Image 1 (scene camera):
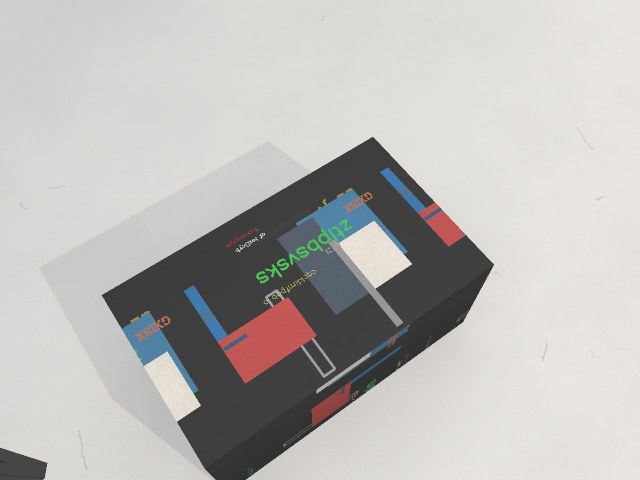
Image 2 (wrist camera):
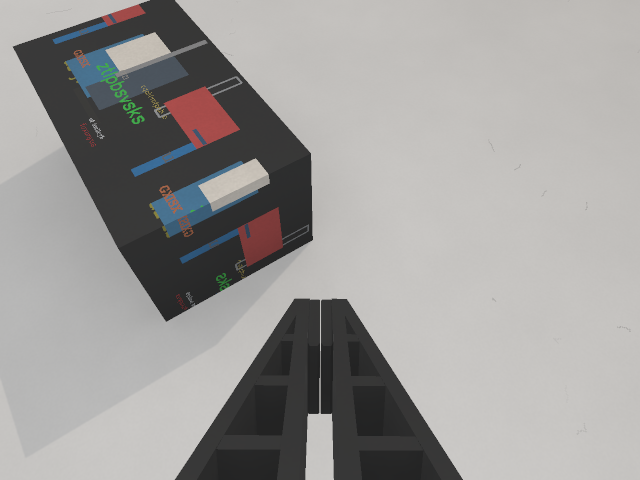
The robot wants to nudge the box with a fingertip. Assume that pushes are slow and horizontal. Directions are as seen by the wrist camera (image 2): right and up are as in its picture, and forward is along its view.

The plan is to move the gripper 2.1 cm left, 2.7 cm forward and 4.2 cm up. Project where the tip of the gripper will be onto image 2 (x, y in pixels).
[251, 173]

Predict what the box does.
It slides, and turns counterclockwise by about 10° (seen from above).
